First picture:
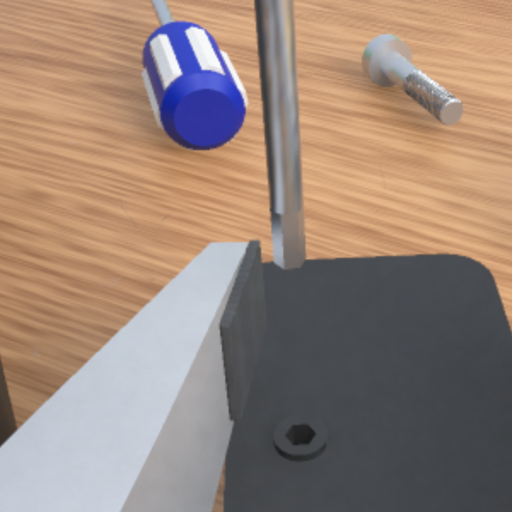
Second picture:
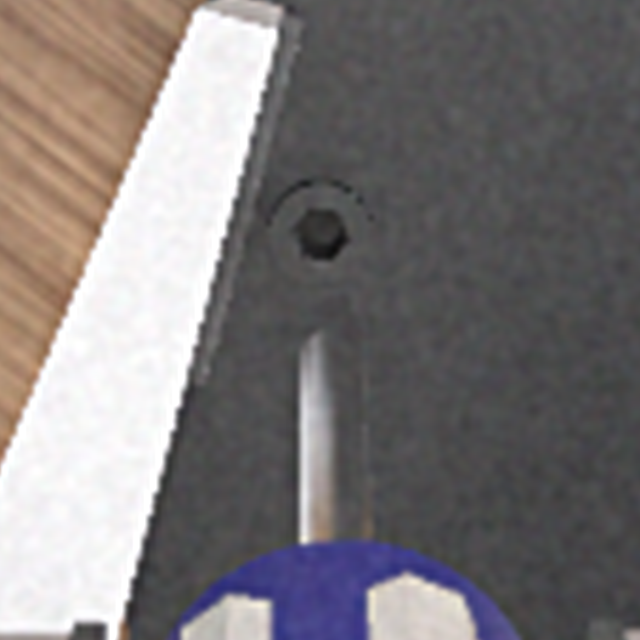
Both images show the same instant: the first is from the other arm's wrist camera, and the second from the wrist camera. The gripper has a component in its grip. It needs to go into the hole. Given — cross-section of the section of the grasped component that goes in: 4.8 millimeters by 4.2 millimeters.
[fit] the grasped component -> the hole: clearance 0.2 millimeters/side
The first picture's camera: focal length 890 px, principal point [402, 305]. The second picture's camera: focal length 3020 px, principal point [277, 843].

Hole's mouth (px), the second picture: [320, 234]
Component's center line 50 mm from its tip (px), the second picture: [337, 561]
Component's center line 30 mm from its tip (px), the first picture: [278, 72]
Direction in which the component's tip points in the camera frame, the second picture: [0.01, -0.46, 0.89]

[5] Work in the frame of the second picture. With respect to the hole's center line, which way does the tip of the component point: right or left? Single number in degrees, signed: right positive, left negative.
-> 0

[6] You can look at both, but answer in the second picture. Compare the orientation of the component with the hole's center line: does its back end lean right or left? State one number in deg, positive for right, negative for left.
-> 0

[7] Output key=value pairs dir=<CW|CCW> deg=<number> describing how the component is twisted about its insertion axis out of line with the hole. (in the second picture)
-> dir=CCW deg=8

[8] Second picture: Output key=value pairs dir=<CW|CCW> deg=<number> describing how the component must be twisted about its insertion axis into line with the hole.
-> dir=CW deg=8
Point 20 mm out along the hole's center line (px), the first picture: [296, 347]
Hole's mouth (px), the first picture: [300, 434]
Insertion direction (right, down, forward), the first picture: [-0.04, 0.77, 0.63]
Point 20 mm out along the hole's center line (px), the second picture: [324, 303]
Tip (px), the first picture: [290, 261]
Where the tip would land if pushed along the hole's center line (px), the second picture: [323, 199]
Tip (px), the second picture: [329, 319]

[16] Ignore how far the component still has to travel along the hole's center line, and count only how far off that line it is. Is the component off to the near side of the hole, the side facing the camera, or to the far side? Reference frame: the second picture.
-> near

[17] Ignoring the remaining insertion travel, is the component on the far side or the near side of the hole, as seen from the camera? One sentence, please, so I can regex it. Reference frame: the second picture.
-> It is on the near side.
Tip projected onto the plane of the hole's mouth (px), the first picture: [298, 421]

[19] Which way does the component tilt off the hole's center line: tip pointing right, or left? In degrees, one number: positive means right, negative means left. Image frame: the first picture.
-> 0
